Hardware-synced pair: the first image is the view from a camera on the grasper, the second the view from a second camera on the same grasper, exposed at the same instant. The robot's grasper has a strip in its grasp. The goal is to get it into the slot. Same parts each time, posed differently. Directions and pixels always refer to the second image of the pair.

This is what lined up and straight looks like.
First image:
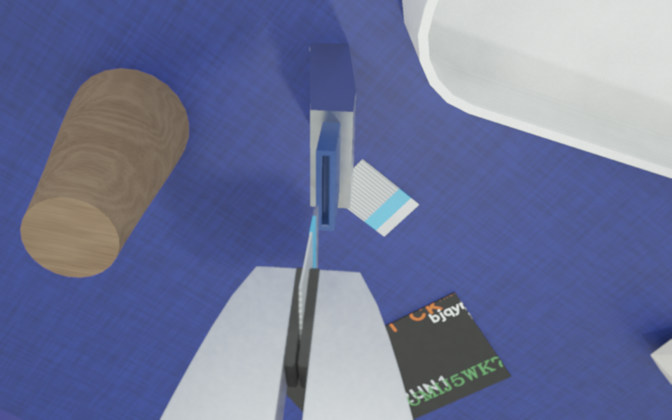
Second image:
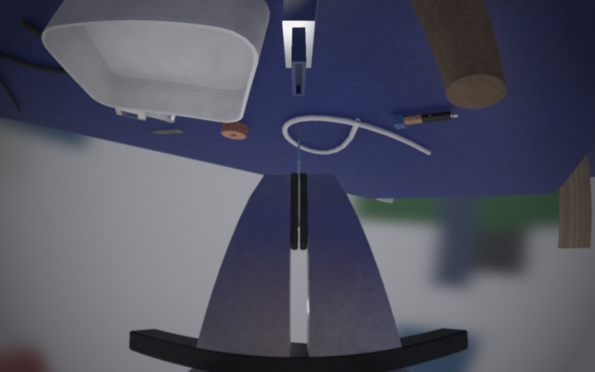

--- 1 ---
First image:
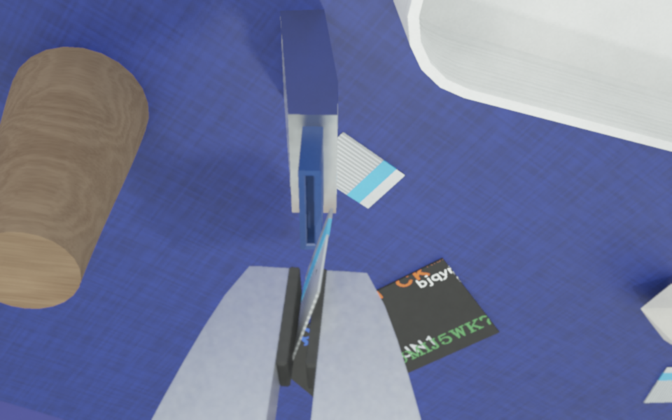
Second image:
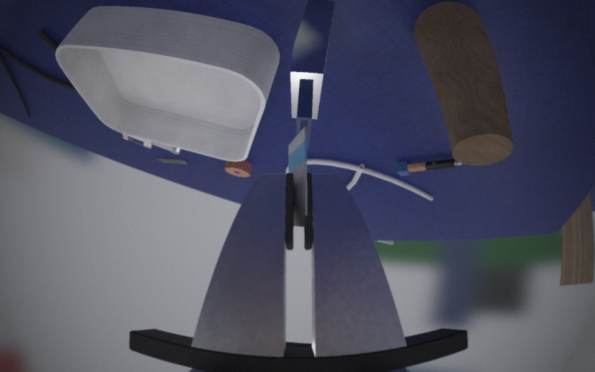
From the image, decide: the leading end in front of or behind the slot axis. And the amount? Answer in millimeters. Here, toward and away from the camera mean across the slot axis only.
5.2 mm in front
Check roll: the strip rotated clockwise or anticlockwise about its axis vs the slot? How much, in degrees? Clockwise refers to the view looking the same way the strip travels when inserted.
16° clockwise
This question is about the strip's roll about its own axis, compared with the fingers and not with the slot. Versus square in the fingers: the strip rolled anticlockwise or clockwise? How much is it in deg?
16° clockwise
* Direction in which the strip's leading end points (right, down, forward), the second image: [0.00, -0.99, 0.14]

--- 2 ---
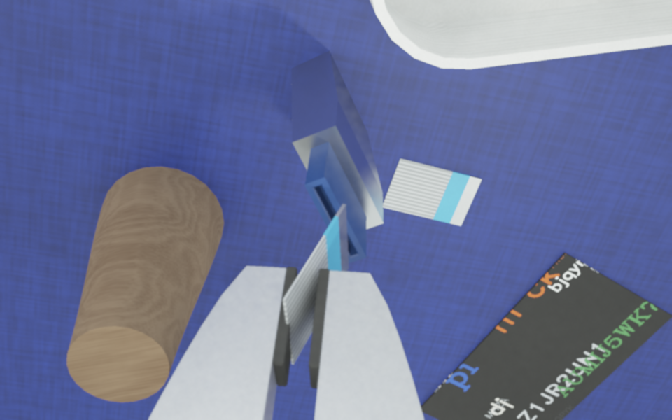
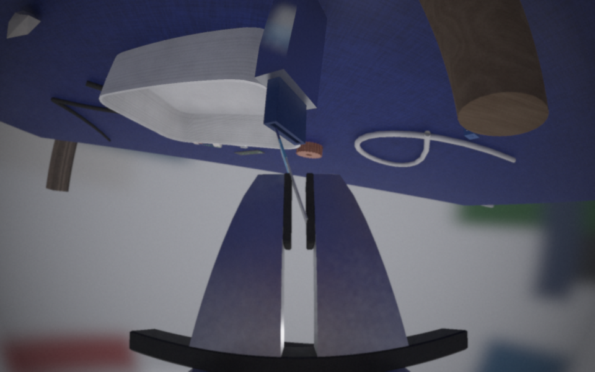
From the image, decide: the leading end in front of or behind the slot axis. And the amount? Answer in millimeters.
1.4 mm in front
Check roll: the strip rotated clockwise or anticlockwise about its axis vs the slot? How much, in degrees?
23° clockwise
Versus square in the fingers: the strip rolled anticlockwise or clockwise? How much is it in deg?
3° anticlockwise
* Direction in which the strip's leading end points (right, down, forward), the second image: [-0.31, -0.90, 0.29]

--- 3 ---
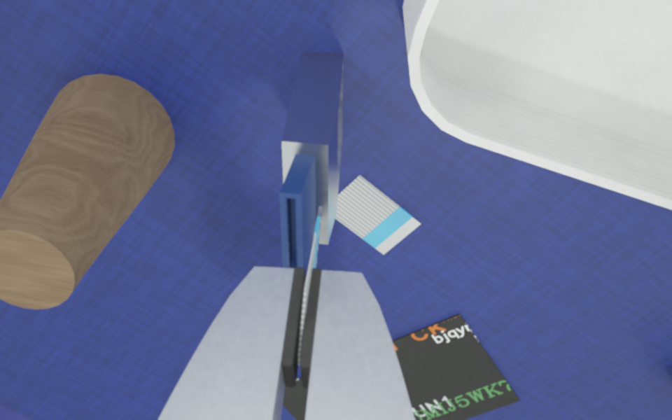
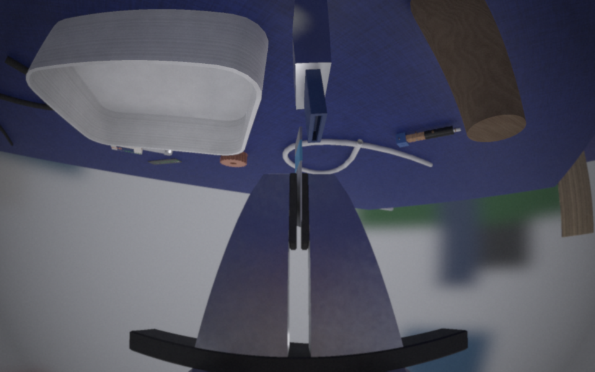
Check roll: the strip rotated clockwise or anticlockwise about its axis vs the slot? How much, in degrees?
5° clockwise
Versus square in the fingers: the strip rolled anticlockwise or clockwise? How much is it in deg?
5° clockwise
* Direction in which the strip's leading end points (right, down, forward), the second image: [0.00, -0.99, 0.14]

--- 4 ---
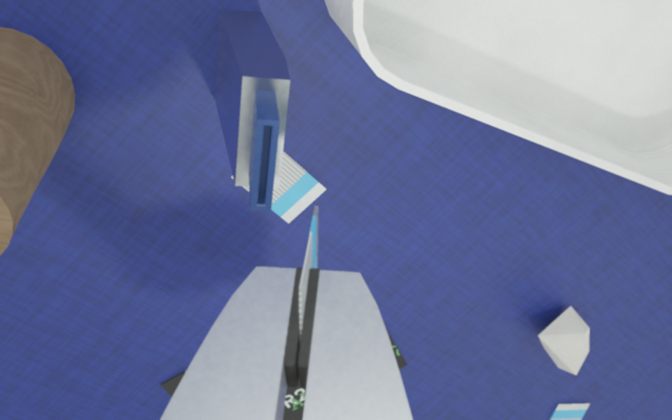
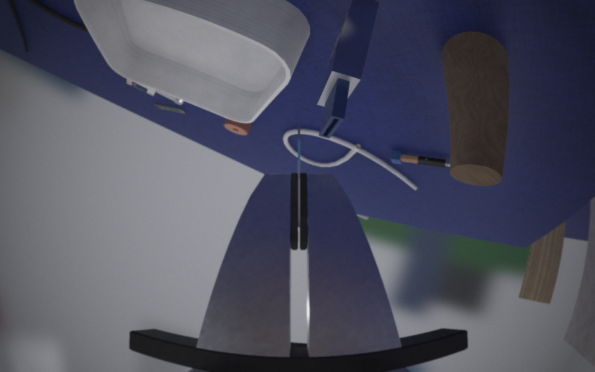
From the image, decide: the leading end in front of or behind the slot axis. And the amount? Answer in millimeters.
13.0 mm in front
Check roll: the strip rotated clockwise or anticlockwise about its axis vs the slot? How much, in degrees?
7° anticlockwise
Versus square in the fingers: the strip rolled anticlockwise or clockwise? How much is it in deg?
0°
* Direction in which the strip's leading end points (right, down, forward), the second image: [0.00, -0.99, 0.14]
